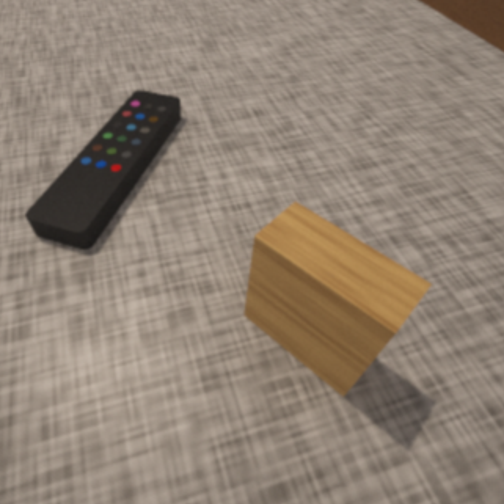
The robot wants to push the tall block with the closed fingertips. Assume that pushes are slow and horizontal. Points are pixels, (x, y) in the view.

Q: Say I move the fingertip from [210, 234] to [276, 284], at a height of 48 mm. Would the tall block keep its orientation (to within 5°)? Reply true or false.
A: false
